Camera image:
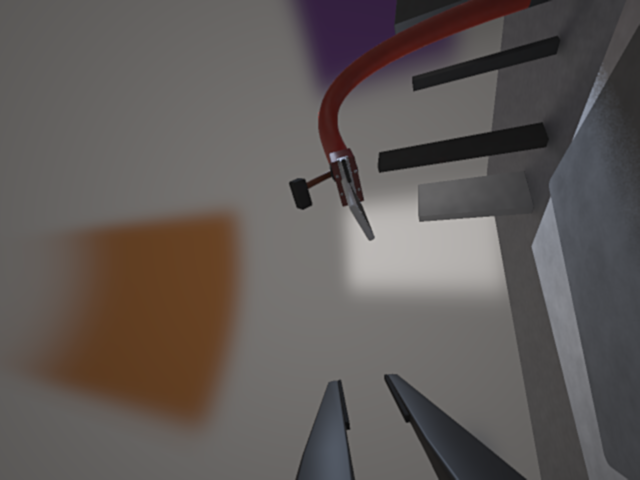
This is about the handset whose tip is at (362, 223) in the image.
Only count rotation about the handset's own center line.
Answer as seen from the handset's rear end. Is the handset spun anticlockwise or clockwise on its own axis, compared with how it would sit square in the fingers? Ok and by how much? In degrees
Clockwise, 15.1°

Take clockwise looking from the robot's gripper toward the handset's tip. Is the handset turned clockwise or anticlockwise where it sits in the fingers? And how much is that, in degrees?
Clockwise, 15.1°

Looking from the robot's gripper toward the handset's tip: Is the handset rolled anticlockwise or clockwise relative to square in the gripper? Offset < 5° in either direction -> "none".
Clockwise
